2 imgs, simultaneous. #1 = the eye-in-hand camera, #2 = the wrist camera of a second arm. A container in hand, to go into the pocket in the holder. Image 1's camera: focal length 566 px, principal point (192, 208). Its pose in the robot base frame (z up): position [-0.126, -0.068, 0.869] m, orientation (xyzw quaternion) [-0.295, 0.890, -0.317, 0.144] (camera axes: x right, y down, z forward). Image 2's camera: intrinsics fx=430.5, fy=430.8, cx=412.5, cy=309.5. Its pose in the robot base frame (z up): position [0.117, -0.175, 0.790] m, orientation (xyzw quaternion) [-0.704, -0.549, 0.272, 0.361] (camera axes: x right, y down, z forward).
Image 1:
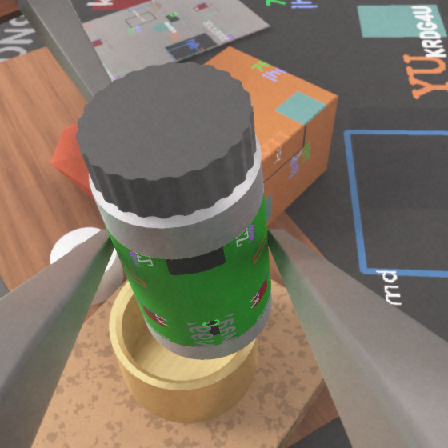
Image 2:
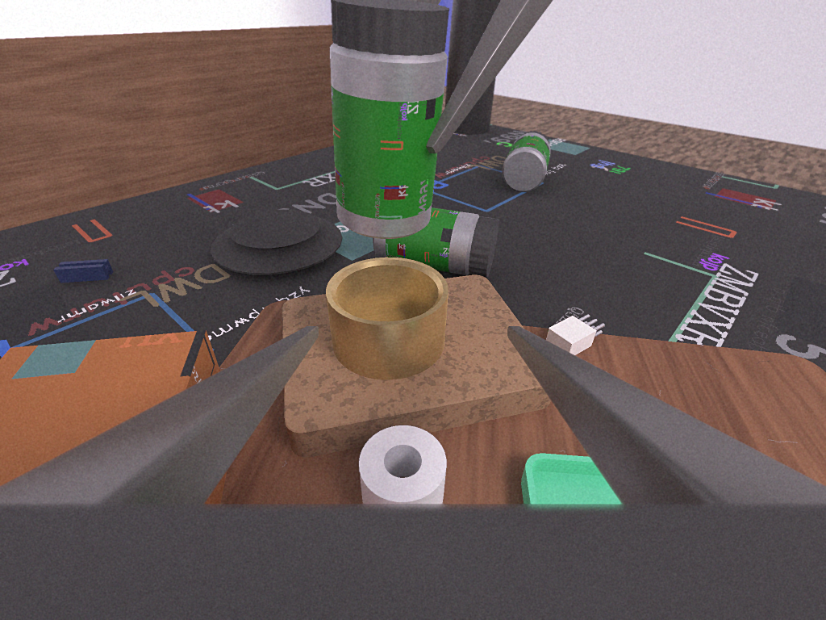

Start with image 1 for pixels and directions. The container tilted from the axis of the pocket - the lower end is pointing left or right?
Right
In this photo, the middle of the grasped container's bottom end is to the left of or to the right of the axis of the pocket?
Right
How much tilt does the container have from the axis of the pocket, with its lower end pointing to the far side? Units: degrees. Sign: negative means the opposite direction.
-0.9
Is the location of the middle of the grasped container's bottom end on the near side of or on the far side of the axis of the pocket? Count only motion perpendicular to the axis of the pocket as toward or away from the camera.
Near side
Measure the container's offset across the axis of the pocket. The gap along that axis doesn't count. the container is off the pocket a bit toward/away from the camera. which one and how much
toward, 11.8 mm
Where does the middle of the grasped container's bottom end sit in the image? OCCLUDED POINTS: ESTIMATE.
(207, 302)
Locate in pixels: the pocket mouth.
(183, 317)
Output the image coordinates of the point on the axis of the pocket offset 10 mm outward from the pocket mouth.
(181, 304)
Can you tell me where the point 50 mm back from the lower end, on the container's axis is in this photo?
(183, 202)
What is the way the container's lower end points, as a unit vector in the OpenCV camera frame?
[0.15, 0.65, 0.75]
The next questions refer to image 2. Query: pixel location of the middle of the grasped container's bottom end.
(383, 217)
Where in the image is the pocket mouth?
(387, 287)
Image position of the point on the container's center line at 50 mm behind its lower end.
(387, 98)
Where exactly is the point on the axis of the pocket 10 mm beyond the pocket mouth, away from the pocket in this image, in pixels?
(386, 268)
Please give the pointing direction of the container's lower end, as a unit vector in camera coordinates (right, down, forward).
[-0.07, 0.77, 0.63]
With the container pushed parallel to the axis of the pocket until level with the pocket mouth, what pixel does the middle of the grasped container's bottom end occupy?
(385, 270)
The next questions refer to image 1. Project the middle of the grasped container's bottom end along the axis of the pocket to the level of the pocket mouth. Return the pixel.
(211, 343)
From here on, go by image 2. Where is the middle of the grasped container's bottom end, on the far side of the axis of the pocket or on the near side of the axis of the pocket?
Far side
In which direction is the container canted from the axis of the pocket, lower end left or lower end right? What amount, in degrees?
Left, 3.1°
